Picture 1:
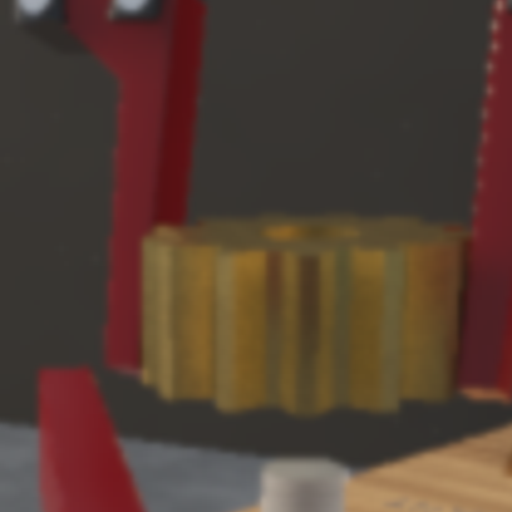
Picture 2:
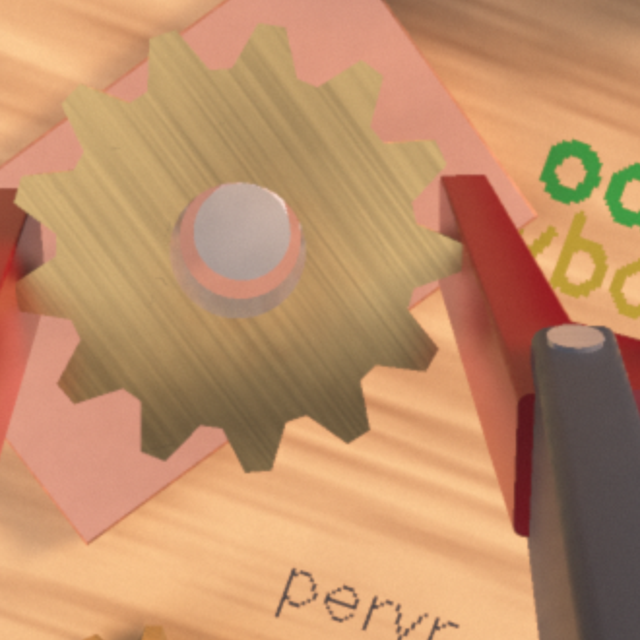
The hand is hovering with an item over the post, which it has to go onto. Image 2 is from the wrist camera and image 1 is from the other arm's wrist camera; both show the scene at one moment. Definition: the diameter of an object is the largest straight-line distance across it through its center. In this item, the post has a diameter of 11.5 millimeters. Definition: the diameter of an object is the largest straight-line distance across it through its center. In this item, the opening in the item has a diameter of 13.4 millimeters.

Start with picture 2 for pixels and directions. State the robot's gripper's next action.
It's lined up and straight, so guide it straight on.

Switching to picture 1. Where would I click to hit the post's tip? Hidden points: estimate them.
[304, 469]

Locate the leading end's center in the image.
[305, 379]

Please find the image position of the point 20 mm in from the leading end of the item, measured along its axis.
[307, 232]

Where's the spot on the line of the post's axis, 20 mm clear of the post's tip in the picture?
[306, 327]

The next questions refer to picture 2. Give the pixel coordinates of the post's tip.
[242, 232]

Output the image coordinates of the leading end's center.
[240, 238]

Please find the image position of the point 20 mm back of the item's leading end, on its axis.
[237, 250]

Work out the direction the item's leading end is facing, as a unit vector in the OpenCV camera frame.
[-0.04, -0.11, 0.99]

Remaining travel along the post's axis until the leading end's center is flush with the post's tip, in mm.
12.8 mm

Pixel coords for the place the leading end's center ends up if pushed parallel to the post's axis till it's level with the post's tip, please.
[242, 232]

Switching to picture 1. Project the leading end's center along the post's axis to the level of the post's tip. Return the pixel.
[304, 469]
